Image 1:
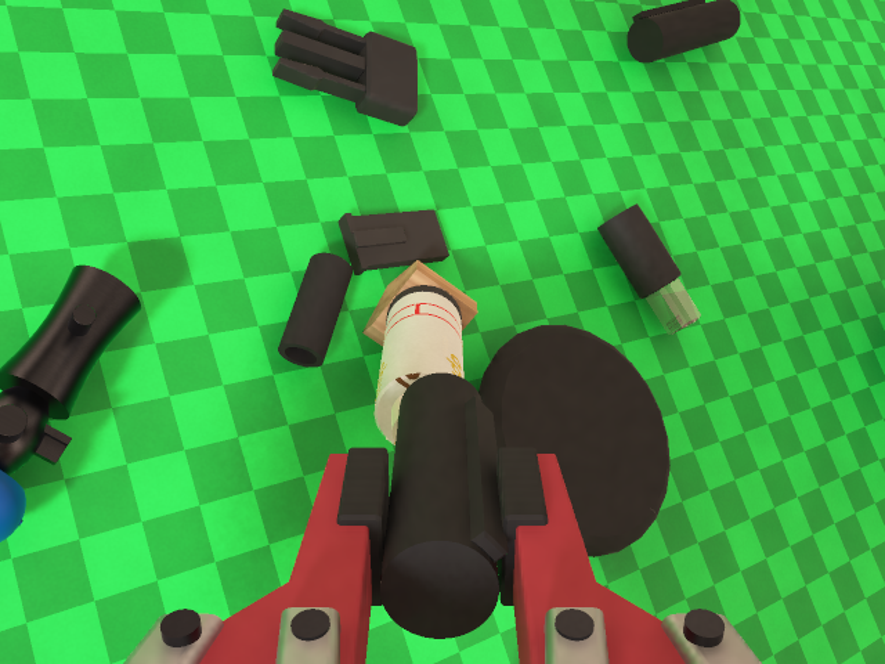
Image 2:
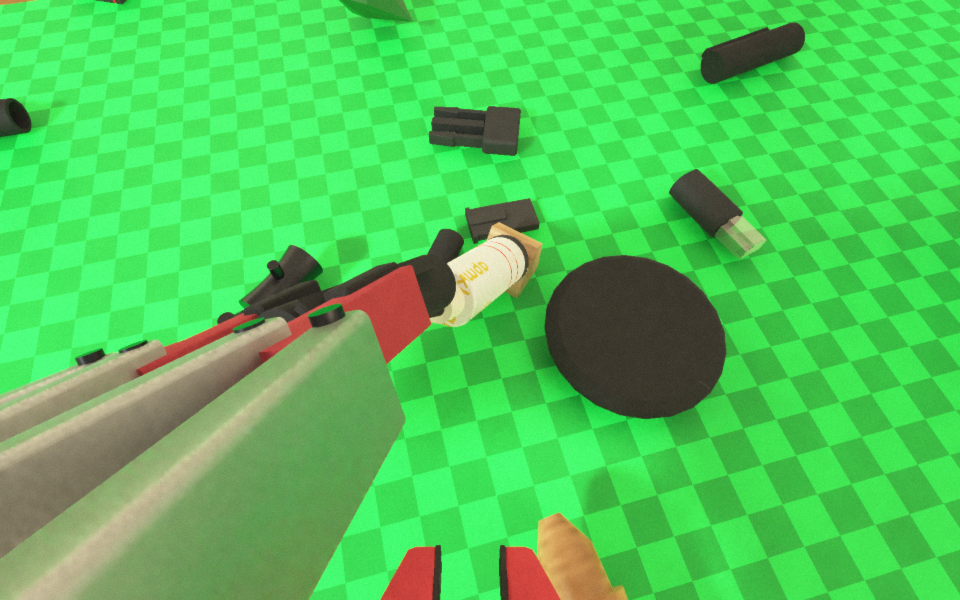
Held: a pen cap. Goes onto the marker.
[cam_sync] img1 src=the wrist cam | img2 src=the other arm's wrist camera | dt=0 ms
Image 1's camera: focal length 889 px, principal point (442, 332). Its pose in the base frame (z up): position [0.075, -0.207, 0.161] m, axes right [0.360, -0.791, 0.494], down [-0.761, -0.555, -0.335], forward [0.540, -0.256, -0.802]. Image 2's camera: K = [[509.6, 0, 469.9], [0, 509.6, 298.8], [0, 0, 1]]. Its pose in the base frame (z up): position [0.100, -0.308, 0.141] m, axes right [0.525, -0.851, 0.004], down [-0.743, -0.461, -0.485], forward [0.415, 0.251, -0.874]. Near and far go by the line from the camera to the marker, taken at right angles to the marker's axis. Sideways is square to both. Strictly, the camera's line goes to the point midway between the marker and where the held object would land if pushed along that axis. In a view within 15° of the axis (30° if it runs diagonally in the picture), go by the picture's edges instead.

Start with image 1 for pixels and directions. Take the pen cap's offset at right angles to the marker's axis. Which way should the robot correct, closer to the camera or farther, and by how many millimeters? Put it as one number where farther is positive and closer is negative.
+8.8 mm
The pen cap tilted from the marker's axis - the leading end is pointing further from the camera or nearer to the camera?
further
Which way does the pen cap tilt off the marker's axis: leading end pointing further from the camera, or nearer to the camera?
further
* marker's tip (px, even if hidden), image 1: (418, 446)
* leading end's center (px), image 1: (441, 410)
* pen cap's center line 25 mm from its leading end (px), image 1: (440, 476)
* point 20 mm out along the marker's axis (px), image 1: (415, 506)
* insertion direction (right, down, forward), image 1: [0.00, -0.42, 0.91]
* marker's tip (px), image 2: (427, 312)
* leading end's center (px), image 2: (431, 282)
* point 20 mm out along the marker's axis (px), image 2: (389, 338)
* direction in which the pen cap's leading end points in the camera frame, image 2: [0.44, -0.26, 0.86]
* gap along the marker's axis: 0.6 mm
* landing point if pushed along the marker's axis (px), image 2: (432, 281)
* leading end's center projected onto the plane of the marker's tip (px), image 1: (441, 408)
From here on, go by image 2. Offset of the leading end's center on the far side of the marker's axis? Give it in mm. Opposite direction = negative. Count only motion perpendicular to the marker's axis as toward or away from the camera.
-7.2
